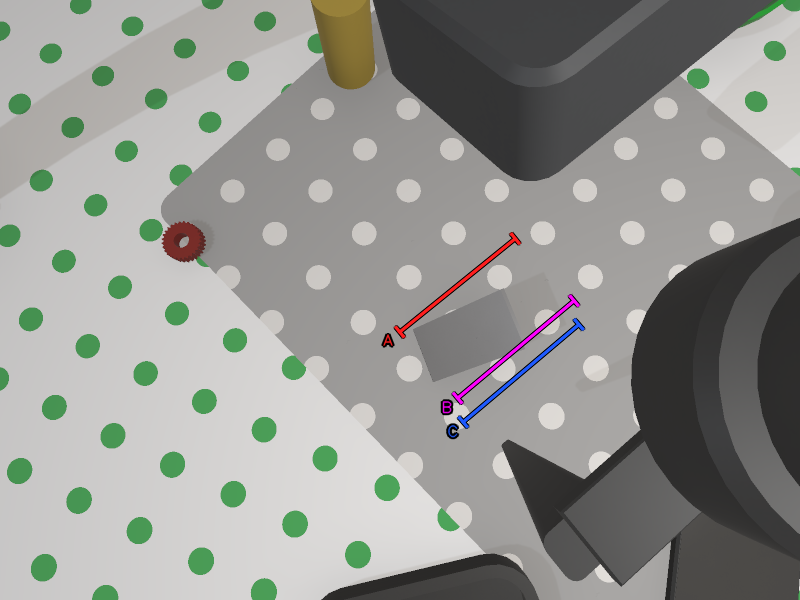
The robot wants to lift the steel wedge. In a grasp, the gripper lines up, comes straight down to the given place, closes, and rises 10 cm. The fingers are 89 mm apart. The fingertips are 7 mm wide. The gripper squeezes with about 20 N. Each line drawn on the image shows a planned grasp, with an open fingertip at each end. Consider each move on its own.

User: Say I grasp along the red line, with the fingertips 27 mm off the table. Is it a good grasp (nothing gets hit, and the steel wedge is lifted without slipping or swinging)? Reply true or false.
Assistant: false

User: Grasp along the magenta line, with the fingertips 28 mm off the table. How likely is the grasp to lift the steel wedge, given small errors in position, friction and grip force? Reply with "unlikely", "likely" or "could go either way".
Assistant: unlikely
